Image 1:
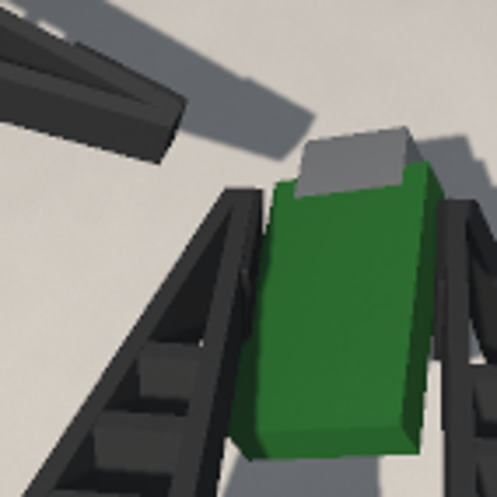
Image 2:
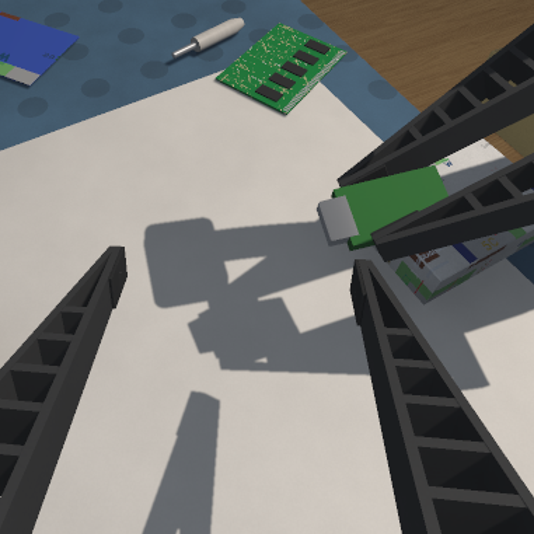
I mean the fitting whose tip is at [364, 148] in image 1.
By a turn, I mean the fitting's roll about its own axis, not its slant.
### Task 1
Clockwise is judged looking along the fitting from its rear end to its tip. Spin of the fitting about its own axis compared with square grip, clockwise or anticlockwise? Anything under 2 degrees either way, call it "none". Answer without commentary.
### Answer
Anticlockwise
